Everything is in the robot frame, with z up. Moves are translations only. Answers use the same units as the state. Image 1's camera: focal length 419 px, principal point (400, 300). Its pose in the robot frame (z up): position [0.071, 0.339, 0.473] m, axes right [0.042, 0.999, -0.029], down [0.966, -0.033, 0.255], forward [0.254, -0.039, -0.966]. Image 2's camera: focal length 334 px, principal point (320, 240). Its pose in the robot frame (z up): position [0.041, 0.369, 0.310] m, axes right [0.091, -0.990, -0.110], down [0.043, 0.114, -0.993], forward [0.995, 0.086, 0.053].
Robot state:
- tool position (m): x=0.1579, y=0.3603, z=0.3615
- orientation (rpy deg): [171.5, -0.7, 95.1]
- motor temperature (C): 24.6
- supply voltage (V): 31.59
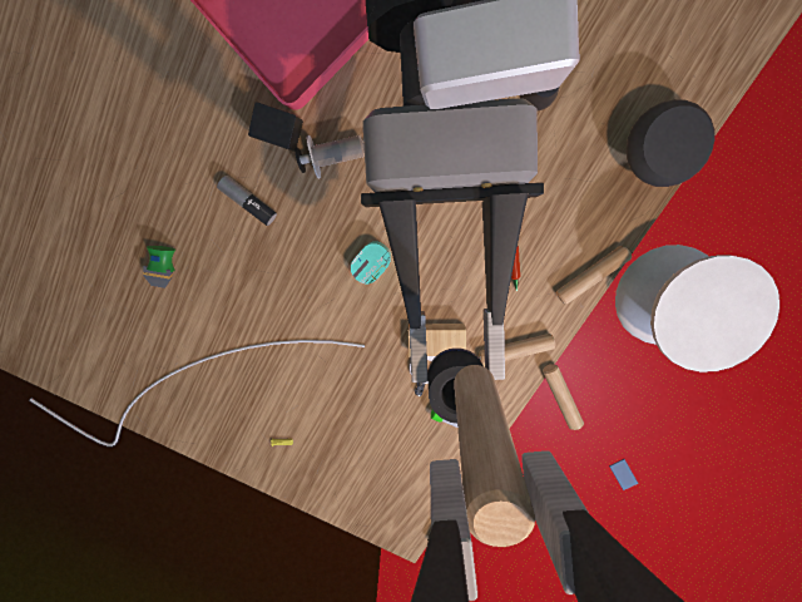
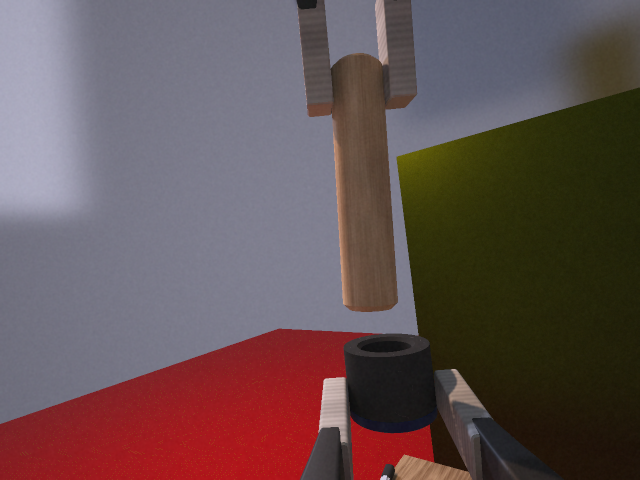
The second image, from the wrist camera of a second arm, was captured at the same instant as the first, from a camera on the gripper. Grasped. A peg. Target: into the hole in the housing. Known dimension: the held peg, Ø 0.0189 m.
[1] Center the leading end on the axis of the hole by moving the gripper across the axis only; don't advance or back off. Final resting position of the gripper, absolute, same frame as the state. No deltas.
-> x=0.1737, y=0.3554, z=0.3614
